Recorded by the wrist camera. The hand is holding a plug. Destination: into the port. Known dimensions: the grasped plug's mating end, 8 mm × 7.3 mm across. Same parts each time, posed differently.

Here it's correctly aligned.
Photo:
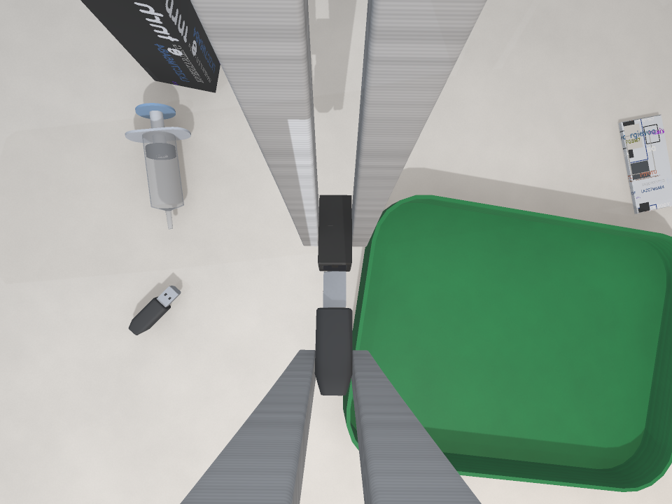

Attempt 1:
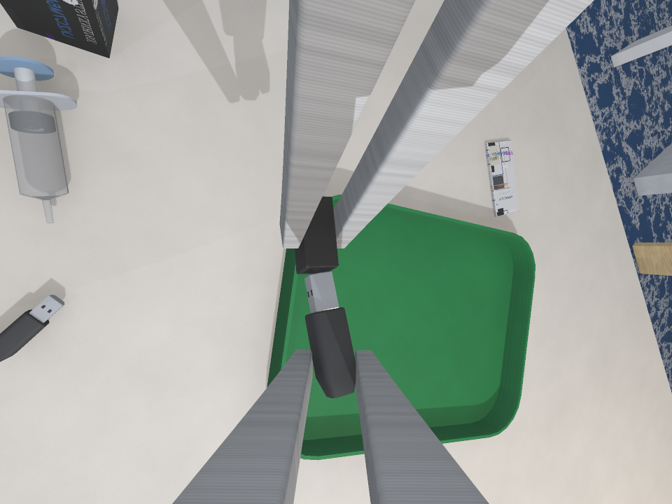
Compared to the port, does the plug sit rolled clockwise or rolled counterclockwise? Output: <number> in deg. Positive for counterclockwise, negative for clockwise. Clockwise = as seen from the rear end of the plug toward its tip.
-1
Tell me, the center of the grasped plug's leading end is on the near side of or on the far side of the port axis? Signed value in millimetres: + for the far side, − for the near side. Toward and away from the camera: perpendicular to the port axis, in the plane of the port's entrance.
-0.1
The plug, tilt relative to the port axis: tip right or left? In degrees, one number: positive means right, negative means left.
-6
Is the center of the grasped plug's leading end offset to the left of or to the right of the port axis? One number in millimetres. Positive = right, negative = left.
-0.1
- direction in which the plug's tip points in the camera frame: [-0.20, -0.96, 0.19]

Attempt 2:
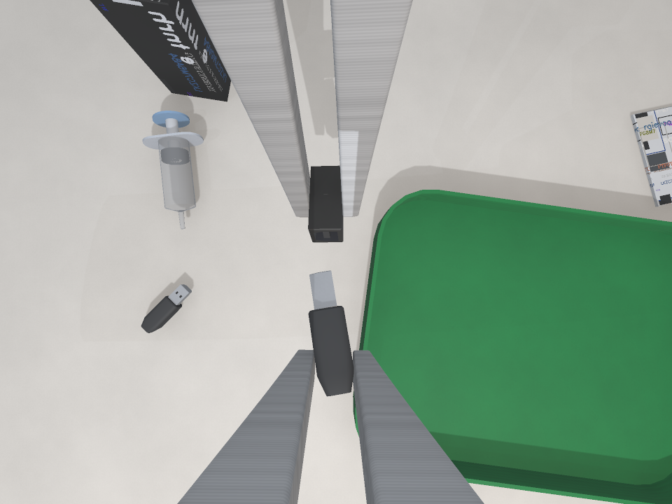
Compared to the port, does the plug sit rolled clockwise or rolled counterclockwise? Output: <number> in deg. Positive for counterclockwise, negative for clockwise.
-4
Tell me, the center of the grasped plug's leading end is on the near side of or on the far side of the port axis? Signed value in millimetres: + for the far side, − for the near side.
3.4
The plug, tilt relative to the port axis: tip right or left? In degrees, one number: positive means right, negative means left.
-10
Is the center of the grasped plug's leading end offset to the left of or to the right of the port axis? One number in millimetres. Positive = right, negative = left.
-1.6
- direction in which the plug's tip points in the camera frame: [-0.16, -0.95, 0.28]

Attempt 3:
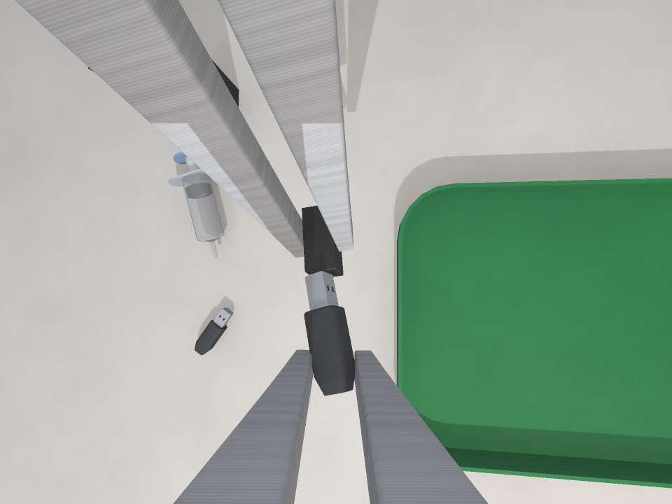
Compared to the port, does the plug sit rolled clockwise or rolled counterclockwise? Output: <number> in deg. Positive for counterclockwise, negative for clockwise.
12
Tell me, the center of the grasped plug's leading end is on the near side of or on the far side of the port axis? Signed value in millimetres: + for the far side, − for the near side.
-4.4
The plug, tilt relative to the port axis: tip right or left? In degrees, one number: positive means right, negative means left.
-6
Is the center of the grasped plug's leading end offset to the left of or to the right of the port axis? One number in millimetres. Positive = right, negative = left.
-2.4
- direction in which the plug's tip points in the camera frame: [-0.18, -0.93, 0.32]

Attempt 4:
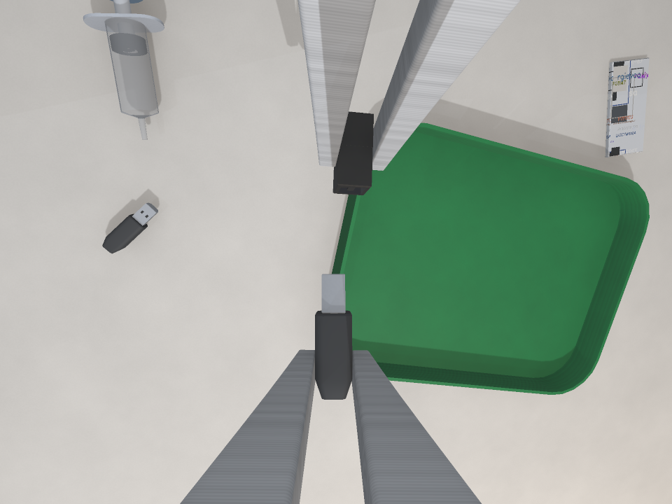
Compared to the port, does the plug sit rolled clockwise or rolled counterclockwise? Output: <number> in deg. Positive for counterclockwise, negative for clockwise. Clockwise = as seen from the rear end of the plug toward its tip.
7
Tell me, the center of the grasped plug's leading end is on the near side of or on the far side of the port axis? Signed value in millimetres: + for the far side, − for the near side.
-2.6
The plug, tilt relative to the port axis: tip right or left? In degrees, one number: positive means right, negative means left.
-2
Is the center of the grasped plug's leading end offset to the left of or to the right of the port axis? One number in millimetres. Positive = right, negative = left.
-4.9
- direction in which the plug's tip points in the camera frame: [0.00, -1.00, 0.06]
